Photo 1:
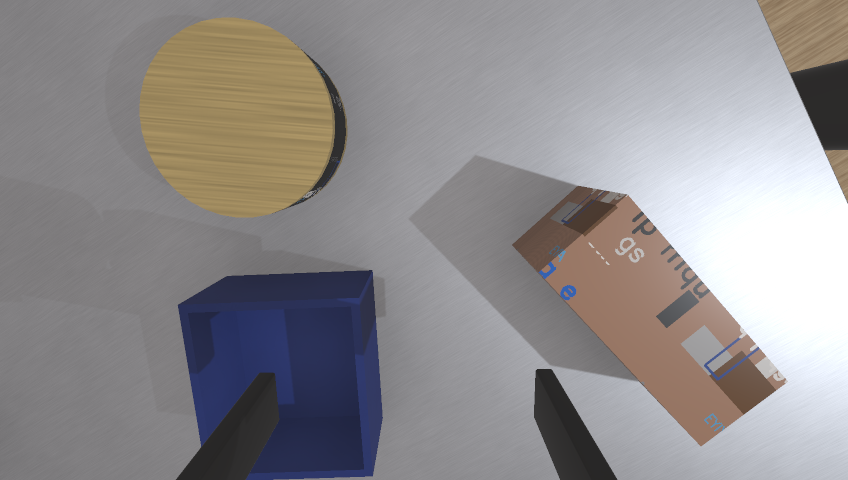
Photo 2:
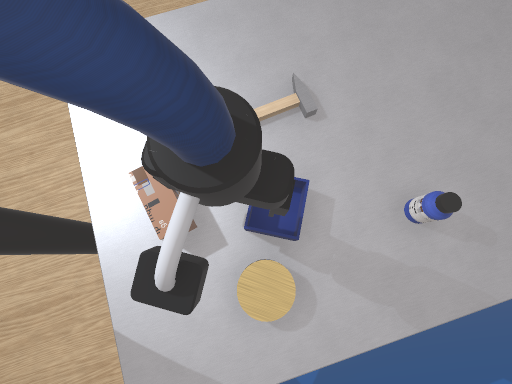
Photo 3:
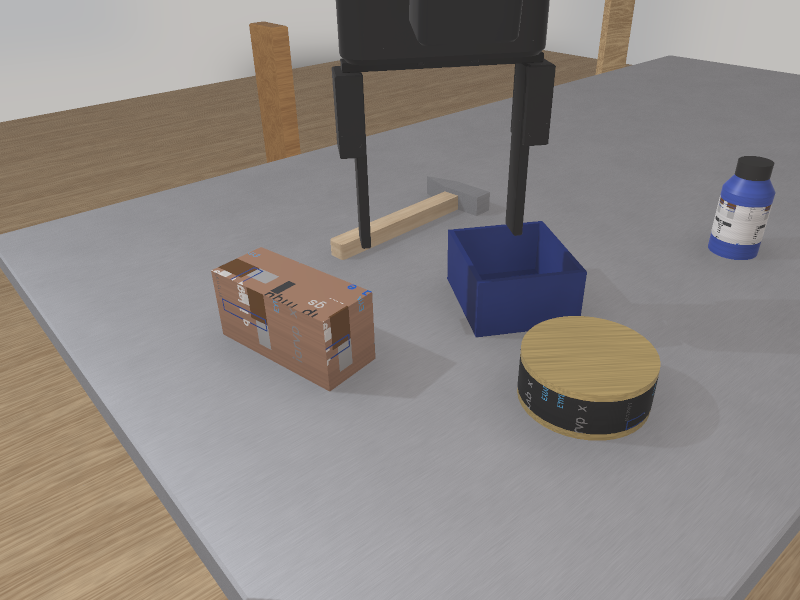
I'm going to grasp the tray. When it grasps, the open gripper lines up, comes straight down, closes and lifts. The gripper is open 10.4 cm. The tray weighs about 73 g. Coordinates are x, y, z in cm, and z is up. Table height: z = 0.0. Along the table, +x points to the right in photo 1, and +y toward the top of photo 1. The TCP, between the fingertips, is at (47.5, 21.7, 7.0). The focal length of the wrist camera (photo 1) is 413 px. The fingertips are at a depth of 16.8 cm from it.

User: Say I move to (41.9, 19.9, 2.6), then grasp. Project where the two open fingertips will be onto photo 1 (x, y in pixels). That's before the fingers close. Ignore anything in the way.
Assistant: (202, 377) and (401, 375)

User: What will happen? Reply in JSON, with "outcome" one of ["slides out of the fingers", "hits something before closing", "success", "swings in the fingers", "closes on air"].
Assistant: {"outcome": "success"}
